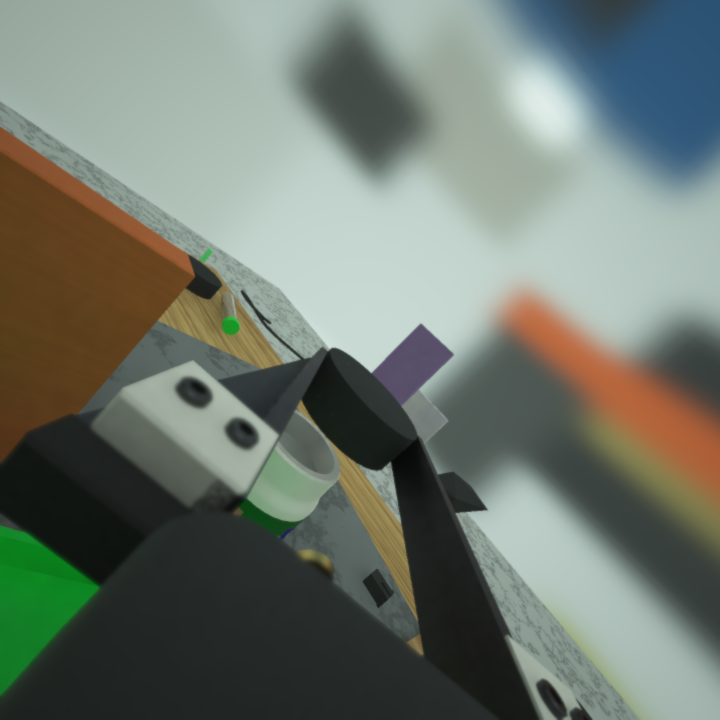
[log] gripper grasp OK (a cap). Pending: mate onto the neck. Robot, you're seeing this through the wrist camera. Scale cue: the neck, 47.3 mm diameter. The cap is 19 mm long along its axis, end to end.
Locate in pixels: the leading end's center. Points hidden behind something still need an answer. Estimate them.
(343, 421)
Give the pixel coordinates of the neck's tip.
(302, 438)
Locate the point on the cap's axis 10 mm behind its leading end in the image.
(359, 405)
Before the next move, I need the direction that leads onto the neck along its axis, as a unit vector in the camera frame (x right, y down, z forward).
[-0.69, 0.71, 0.14]
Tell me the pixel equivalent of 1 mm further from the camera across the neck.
0.9
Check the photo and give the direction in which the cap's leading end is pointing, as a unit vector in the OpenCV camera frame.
[-0.70, 0.69, 0.17]
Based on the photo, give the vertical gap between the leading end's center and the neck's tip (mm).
19.2
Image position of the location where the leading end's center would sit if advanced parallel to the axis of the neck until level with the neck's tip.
(312, 451)
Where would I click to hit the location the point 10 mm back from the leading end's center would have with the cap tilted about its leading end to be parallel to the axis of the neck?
(359, 405)
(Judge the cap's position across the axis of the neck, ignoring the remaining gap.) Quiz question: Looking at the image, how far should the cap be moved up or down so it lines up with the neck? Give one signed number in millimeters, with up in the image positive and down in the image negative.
+7.0 mm
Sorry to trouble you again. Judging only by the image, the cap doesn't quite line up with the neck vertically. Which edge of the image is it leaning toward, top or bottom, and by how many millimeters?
Bottom, 7.0 mm
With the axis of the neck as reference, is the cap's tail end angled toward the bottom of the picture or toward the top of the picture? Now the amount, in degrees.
1° down
